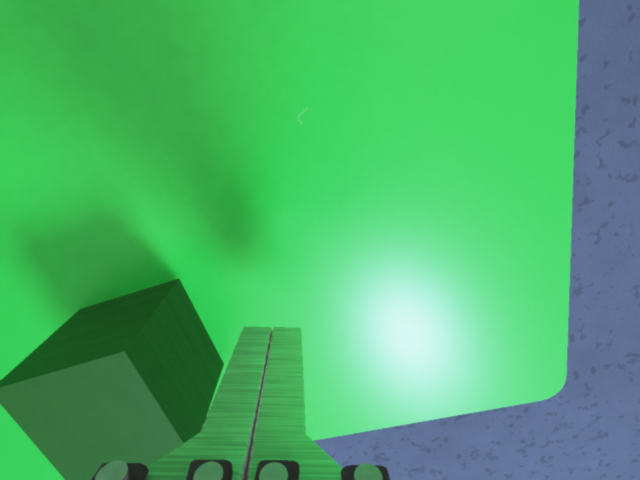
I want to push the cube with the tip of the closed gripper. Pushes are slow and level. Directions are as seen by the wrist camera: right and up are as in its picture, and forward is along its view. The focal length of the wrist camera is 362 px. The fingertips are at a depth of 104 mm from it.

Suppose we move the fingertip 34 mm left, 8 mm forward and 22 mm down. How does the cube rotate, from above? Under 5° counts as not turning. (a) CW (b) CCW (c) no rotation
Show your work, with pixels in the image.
The push goes from (272, 360) to (165, 424).
In the image, it goes mostly left.
The center of mass is at (129, 374). Projected to the push's height, it's at (107, 407).
The push's line passes below the center of mass.
Pushing left, below the center of mass, turns it clockwise.
Answer: a

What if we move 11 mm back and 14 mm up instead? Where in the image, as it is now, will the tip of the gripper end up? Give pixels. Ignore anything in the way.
(267, 320)
